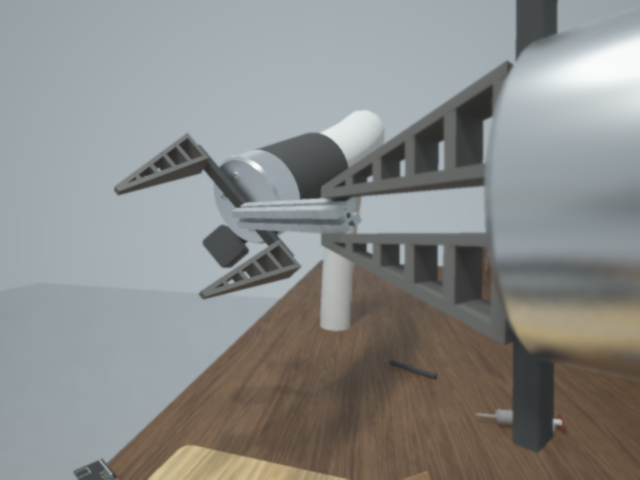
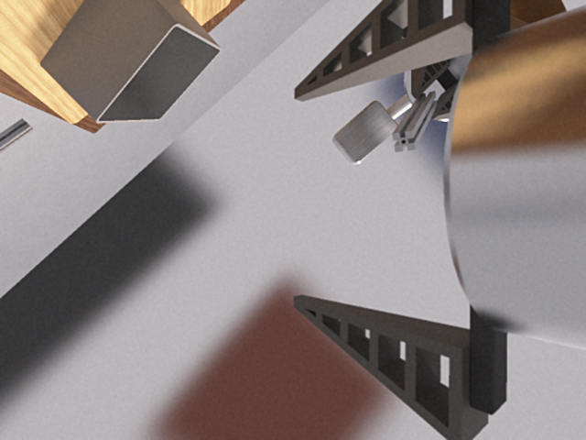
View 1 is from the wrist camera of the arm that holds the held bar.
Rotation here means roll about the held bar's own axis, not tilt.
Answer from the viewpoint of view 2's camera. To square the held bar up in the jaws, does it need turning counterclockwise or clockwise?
counterclockwise
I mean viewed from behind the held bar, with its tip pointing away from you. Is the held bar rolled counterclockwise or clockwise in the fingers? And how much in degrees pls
counterclockwise, 29.6 degrees
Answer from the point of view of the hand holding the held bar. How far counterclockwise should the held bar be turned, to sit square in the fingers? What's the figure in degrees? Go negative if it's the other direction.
-29.6
